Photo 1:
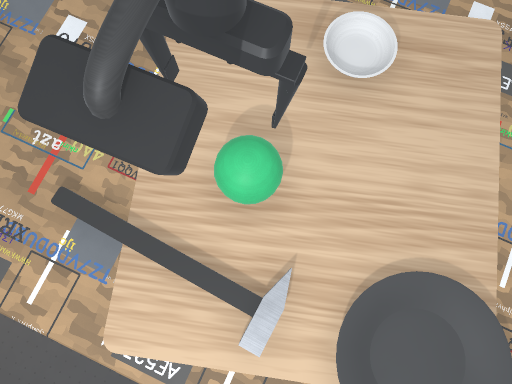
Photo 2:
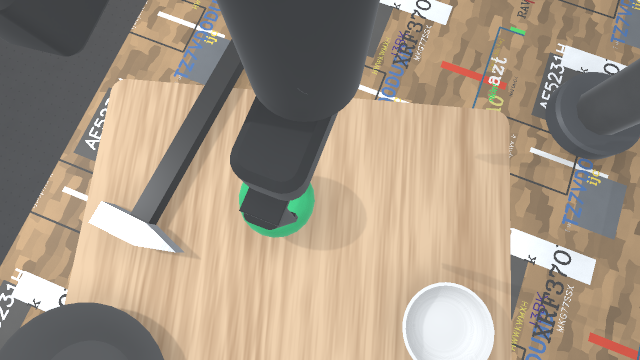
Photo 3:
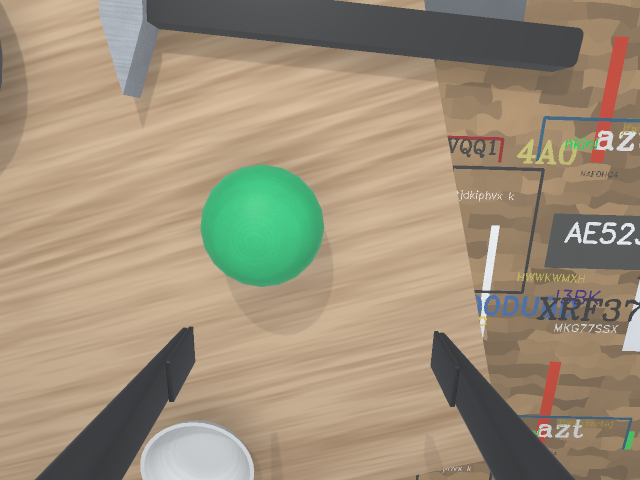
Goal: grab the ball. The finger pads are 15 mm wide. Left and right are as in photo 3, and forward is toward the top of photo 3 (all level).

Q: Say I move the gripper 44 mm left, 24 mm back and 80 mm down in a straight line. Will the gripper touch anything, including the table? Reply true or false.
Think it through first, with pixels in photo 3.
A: Path of the gripper's tip: (313, 346) to (240, 312)
Height above the table: 125 mm to 44 mm
Nothing is in the way.
Answer: false
